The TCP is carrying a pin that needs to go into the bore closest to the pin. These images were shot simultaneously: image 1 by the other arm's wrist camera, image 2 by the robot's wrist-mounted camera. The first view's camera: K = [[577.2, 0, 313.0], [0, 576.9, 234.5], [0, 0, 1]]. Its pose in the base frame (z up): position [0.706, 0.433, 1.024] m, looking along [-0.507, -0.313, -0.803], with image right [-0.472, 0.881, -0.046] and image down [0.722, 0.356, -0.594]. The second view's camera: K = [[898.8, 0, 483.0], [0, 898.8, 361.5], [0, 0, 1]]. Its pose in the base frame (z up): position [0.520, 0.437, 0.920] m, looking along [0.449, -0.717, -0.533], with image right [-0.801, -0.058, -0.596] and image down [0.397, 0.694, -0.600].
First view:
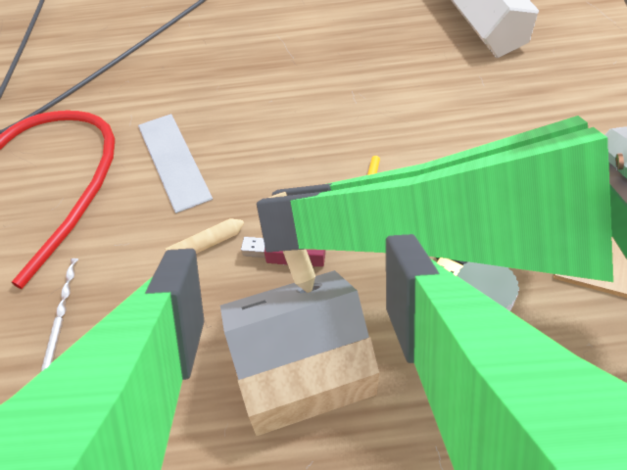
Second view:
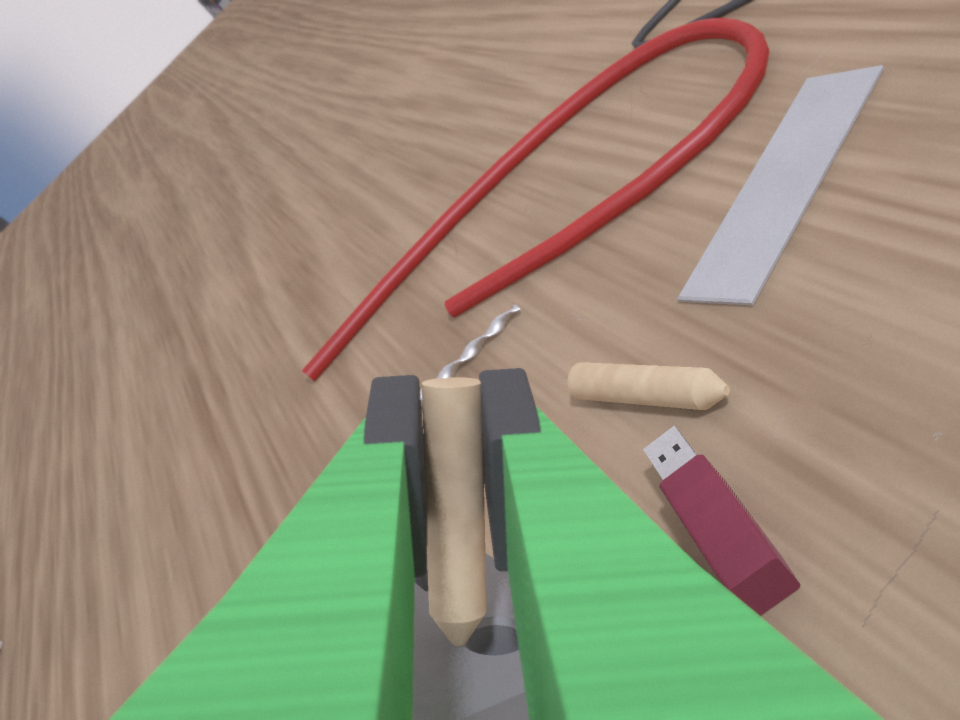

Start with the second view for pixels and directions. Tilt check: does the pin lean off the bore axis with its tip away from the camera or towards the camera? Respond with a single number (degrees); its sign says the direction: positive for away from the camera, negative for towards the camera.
-5.6

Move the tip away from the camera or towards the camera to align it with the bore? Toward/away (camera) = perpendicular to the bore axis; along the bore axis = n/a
Away

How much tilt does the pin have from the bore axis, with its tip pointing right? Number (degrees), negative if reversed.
-0.9

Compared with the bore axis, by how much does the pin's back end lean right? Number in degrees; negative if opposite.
+0.9
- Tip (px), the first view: (309, 291)
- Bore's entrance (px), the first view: (309, 287)
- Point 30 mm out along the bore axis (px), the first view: (291, 219)
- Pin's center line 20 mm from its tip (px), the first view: (293, 246)
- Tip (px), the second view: (458, 643)
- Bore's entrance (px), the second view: (495, 635)
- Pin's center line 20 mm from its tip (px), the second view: (455, 520)
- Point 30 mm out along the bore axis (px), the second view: (488, 458)
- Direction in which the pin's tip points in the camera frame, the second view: [0.02, 0.99, 0.15]
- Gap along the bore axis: 0.3 mm
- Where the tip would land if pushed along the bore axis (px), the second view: (458, 644)
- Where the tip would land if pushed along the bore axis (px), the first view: (309, 292)
